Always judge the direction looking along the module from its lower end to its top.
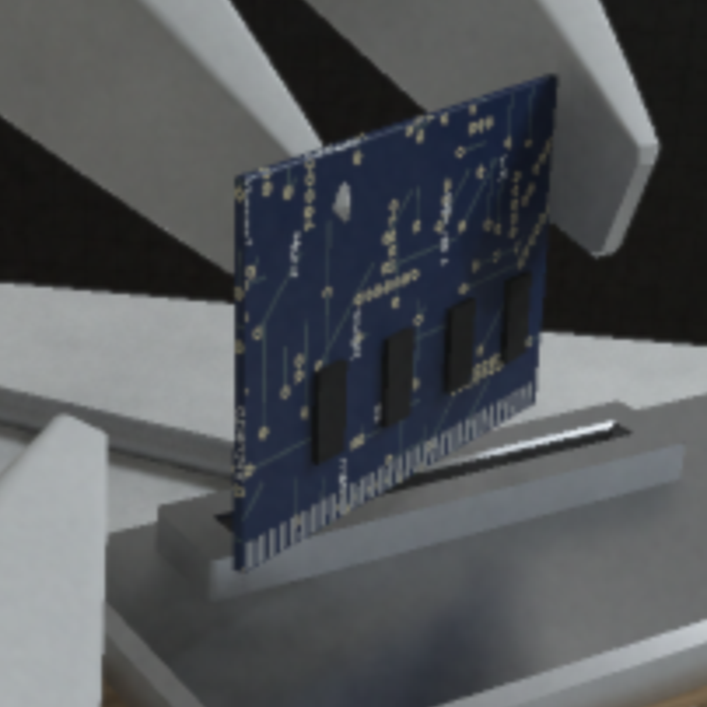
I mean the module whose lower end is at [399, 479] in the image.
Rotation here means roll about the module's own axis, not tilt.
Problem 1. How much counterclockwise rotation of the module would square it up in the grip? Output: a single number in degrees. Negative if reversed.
21
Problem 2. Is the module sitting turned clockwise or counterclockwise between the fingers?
Clockwise
